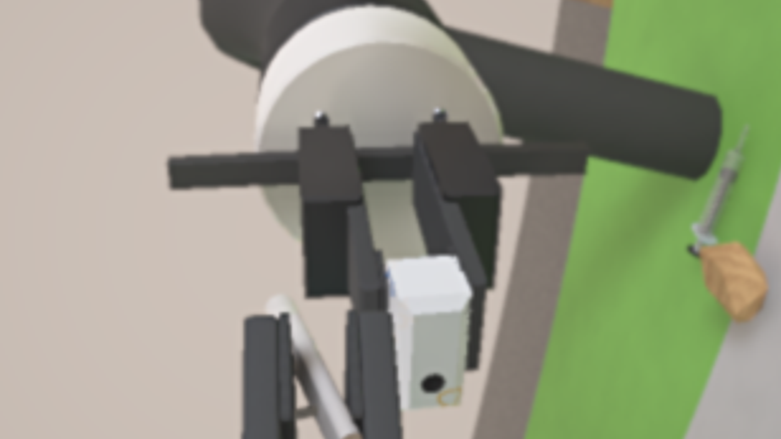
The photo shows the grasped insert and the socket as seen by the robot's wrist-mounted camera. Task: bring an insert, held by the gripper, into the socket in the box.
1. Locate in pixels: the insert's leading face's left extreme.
(265, 311)

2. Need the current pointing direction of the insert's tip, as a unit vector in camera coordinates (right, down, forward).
[-0.26, -0.47, 0.85]

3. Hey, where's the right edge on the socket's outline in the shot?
(445, 380)

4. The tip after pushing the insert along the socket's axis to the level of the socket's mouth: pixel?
(273, 236)

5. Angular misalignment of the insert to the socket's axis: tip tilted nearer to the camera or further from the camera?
nearer

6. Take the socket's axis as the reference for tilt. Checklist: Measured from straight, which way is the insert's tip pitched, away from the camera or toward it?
The tip is pitched 3.0° toward the camera.

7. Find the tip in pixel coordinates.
(279, 306)

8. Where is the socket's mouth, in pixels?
(433, 383)

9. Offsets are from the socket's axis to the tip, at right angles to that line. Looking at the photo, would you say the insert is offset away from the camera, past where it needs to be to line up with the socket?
No

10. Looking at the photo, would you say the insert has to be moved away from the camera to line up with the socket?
Yes

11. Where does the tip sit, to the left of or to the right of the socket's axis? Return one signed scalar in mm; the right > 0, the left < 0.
-22
